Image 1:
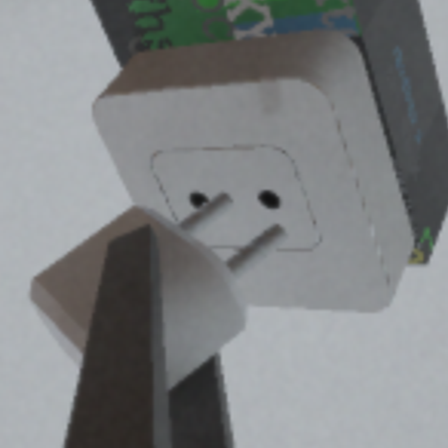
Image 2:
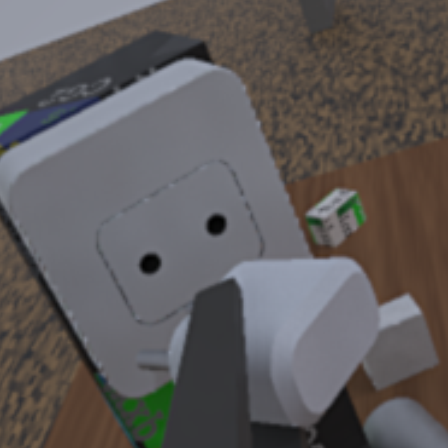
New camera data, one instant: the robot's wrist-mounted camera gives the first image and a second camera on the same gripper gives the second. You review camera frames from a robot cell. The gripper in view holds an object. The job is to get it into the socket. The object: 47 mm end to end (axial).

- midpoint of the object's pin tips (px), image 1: (254, 213)
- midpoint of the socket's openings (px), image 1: (233, 200)
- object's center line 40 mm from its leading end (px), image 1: (100, 330)
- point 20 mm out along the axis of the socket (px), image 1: (198, 257)
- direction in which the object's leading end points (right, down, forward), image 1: [0.78, -0.57, 0.26]
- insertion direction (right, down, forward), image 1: [0.43, -0.63, 0.65]
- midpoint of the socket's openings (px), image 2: (183, 244)
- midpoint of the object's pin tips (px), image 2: (166, 333)
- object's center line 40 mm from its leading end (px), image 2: (309, 338)
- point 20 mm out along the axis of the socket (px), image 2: (215, 269)
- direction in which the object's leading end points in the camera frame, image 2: [-0.78, 0.03, 0.63]
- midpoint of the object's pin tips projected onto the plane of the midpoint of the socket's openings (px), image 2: (143, 308)
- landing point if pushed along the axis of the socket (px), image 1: (282, 165)
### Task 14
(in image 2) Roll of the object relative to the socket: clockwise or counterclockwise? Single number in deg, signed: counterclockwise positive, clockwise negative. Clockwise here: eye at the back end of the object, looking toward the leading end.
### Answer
-2
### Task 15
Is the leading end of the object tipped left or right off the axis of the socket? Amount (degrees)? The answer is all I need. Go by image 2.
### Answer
left, 27°
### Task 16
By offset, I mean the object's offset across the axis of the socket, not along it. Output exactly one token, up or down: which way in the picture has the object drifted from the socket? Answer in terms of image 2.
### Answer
down
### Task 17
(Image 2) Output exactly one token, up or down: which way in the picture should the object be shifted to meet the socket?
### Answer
up
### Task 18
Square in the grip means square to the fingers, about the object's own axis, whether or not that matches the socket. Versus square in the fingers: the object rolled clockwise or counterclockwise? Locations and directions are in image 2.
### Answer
clockwise
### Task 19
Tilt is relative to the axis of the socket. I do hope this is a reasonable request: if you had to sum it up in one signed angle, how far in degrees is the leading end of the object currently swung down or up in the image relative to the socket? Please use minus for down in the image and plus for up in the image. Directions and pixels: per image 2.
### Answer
-13°
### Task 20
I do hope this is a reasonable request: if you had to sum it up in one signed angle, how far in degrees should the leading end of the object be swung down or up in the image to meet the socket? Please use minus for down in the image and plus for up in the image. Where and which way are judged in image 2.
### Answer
+13°
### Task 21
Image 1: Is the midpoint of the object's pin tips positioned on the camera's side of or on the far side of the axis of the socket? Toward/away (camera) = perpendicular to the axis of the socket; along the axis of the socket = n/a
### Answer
camera's side
